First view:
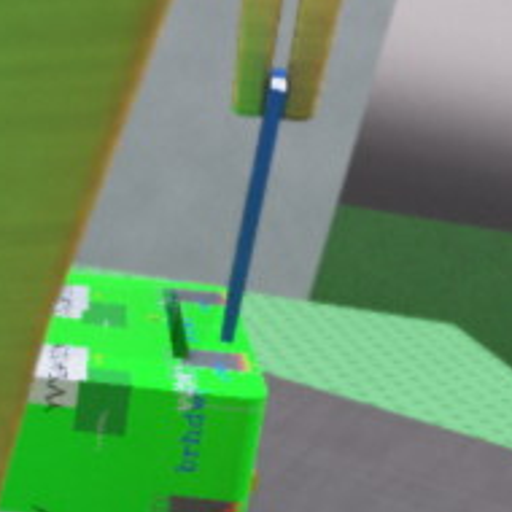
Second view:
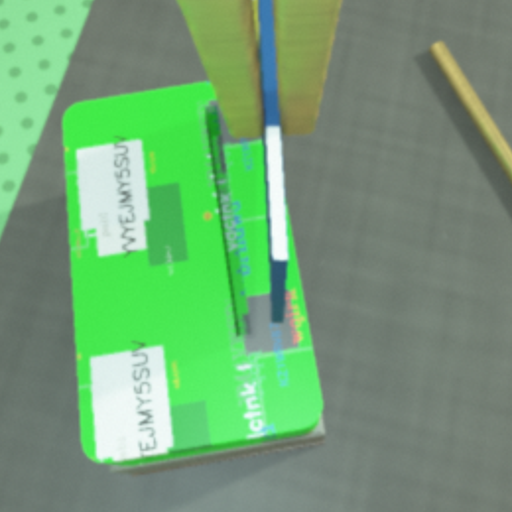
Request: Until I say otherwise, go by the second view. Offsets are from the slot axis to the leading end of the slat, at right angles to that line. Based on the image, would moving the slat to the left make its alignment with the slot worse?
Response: No
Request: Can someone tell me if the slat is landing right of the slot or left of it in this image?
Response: It's landing right of it.
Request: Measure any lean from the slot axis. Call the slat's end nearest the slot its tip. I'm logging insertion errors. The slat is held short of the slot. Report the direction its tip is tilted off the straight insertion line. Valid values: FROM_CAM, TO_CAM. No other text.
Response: TO_CAM
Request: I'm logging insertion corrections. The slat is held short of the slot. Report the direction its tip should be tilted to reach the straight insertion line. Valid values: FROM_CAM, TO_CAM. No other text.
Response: FROM_CAM
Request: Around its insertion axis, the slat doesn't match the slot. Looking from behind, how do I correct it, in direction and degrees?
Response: Counter-clockwise by 6°
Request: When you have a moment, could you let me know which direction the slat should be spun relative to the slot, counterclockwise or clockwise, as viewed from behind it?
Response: Counterclockwise
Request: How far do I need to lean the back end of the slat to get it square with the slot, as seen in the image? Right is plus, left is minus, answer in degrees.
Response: -3°
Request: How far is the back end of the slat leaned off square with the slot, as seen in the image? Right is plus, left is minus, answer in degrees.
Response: 3°
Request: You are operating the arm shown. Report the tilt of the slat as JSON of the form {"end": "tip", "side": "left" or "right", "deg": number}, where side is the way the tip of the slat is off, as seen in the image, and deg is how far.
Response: {"end": "tip", "side": "left", "deg": 3}
